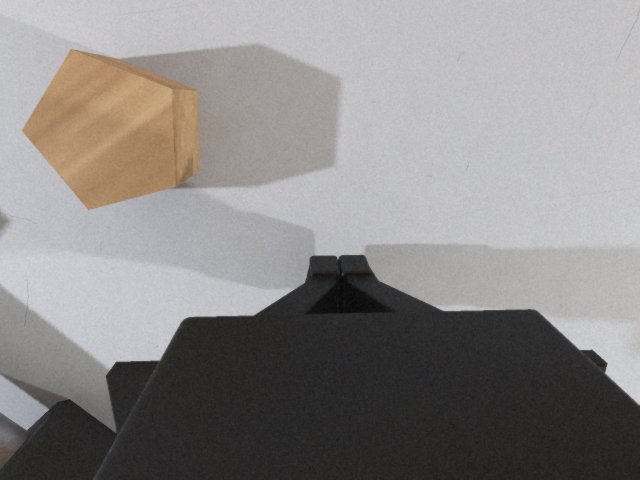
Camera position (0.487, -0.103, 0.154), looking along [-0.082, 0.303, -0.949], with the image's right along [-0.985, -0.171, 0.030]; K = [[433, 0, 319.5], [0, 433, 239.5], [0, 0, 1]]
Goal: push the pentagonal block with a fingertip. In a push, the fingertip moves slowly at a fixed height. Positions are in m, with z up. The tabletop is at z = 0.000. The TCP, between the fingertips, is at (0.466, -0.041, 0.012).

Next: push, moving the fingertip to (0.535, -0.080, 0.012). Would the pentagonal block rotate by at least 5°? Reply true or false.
false

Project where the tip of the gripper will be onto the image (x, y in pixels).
(146, 144)

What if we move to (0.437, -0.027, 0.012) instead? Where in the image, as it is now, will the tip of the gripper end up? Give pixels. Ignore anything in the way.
(404, 332)

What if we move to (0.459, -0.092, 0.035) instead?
(399, 156)

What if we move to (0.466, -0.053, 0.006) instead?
(342, 249)
